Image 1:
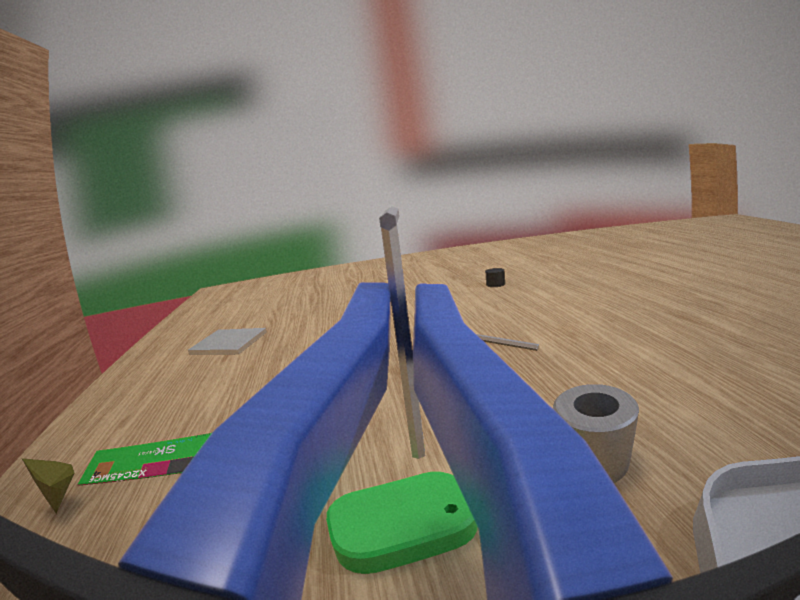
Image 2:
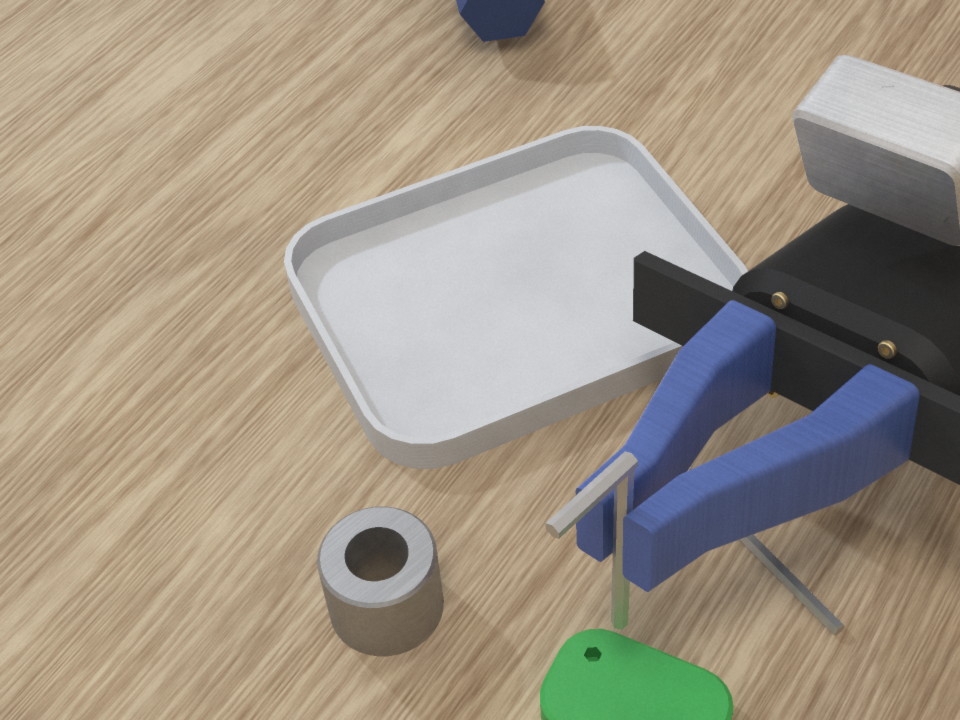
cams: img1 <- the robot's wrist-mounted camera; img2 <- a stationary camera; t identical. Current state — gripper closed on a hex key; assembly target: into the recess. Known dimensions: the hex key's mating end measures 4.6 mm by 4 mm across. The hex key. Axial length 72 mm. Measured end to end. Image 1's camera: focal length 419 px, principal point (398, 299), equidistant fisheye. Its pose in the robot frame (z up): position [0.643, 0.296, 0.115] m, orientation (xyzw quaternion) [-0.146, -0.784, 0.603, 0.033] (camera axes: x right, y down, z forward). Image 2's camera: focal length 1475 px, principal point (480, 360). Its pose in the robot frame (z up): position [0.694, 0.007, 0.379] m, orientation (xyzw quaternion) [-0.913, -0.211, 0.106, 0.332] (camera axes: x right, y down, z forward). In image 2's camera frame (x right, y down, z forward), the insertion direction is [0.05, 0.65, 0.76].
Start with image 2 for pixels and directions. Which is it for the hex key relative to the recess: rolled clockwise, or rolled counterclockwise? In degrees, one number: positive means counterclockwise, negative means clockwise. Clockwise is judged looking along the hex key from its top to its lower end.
-17
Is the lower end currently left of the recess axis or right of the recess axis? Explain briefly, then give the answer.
Lower end at (619, 623), recess at (592, 654)
Gap along the axis ≈ 25.6 mm
Pushed straight in, it lands at (617, 670)
Its miss has a component of 25.4 px right
Scale that way ≈ 3.59 px/mm
Offset = 25.4 / 3.59 = 7.1 mm
=> right
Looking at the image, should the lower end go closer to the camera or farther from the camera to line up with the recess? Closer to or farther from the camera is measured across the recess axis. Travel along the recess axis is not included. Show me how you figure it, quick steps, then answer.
Image 2: lower end at (619, 623), recess at (592, 654)
Image 1: lower end at (418, 455), recess at (451, 508)
Let g be the gap along the axis, d the offset away from image 2's camera, and s the offset to the right in image 2
s ≈ 7.1 mm
In image 2 it looks 8.3 mm out along the axis: 0.49 g + 0.87 d - 0.01 s = 8.3
In image 1 it looks 17.4 mm out along the axis: 0.71 g - 0.53 d - 0.47 s = 17.4
Solving: g = 25.6 mm, d = -4.8 mm
=> farther
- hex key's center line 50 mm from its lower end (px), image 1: (398, 297)
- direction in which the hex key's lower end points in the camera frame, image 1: [0.12, 0.95, 0.27]
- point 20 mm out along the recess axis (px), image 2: (593, 617)
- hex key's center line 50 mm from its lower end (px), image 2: (623, 515)
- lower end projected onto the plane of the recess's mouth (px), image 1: (426, 512)
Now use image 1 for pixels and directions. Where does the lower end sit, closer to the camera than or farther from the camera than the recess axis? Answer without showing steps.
closer
